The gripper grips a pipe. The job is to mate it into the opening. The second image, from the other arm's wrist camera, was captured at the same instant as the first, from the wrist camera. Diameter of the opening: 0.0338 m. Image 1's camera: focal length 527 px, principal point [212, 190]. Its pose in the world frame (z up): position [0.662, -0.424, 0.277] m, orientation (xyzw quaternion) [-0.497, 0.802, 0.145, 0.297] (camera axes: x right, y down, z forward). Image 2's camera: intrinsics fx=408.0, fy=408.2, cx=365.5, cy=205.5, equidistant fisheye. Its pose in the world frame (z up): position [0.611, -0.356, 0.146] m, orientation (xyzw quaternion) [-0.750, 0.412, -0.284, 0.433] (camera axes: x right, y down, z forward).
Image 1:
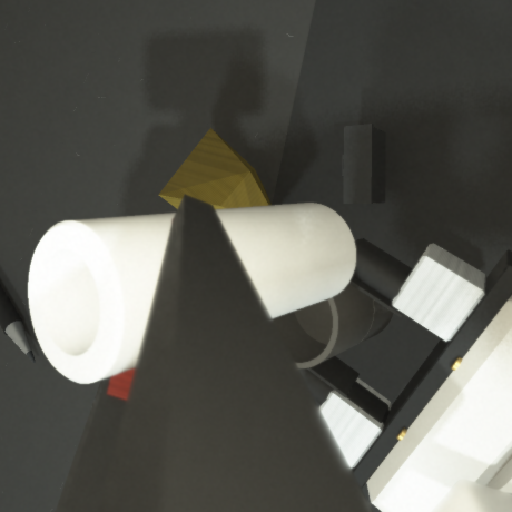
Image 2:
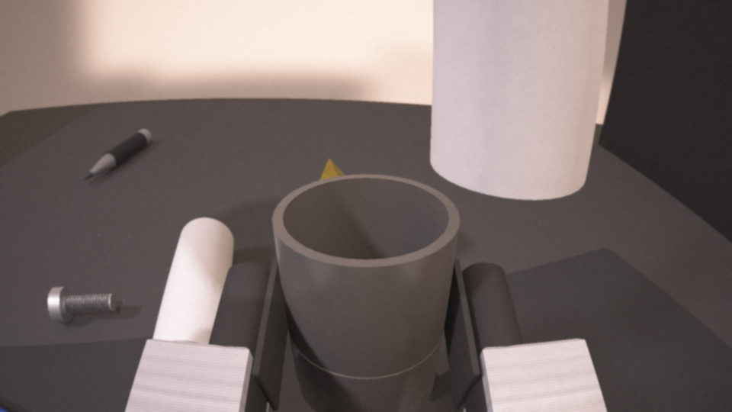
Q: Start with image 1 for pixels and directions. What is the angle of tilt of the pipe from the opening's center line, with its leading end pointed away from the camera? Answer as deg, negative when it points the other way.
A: -1
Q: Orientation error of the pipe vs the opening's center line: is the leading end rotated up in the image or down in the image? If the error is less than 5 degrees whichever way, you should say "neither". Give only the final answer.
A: neither
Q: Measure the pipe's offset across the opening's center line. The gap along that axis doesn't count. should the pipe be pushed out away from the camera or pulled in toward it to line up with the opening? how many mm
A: pushed out away from the camera, 21.6 mm
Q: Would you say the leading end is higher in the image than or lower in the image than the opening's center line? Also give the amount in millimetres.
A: 19.4 mm higher
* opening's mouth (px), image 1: [290, 315]
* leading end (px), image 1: [311, 251]
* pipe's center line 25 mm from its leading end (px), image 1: [267, 260]
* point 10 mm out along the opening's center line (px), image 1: [275, 320]
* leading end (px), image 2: [508, 163]
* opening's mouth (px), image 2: [366, 211]
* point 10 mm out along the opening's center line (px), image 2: [366, 165]
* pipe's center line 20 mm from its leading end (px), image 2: [517, 65]
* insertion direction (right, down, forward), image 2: [0.00, 0.88, 0.47]
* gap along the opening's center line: 10.2 mm
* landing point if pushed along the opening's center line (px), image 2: [501, 208]
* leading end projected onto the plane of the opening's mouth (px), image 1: [326, 248]
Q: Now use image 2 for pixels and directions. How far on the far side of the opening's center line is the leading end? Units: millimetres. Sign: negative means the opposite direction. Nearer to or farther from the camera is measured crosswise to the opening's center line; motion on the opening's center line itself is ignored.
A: 7.0
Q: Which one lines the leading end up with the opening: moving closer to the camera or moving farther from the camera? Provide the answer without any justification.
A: closer
